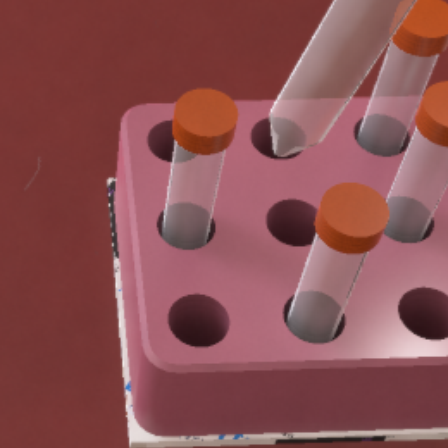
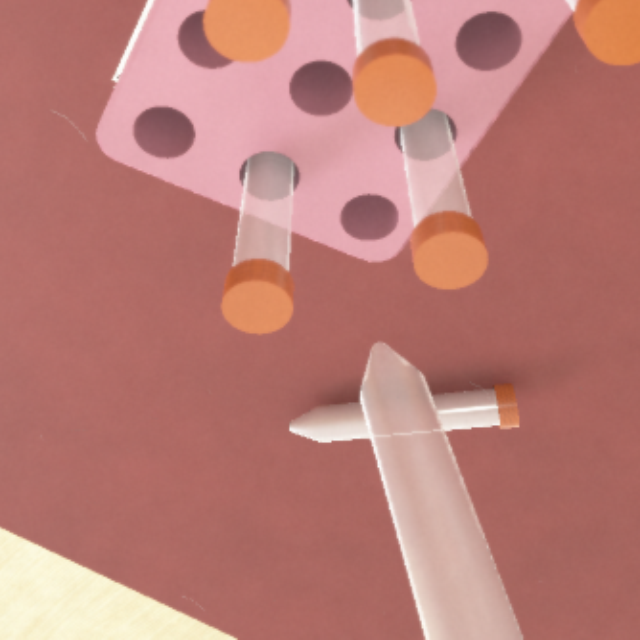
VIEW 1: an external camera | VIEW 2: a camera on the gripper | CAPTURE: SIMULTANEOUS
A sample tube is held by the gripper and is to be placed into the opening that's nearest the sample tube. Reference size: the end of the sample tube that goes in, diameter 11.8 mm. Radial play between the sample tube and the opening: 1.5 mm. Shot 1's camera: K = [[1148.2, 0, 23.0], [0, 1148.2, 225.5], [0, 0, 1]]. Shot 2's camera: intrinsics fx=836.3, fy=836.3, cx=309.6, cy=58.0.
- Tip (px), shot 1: [280, 151]
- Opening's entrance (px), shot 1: [198, 320]
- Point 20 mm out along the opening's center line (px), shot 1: [208, 275]
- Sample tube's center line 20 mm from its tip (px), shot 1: [316, 93]
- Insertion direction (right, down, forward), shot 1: [0.01, 0.58, 0.82]
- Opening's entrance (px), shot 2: [369, 217]
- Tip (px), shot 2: [379, 348]
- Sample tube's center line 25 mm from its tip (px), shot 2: [415, 458]
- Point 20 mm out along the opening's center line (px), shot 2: [373, 273]
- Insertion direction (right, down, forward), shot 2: [0.01, -0.47, 0.88]
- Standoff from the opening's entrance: 55.0 mm
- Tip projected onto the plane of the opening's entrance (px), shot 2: [365, 173]
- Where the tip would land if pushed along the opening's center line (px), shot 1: [242, 293]

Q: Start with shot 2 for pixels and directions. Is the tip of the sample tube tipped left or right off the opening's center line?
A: Left

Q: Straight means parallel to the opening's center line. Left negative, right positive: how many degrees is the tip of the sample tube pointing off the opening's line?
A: -10°

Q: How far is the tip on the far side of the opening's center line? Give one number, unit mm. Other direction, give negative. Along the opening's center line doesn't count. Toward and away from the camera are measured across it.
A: -13.6

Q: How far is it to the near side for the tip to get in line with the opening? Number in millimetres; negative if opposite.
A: -13.6

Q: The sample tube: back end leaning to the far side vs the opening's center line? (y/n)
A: No

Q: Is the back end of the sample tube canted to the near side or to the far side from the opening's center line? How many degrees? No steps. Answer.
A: Near side, 4°
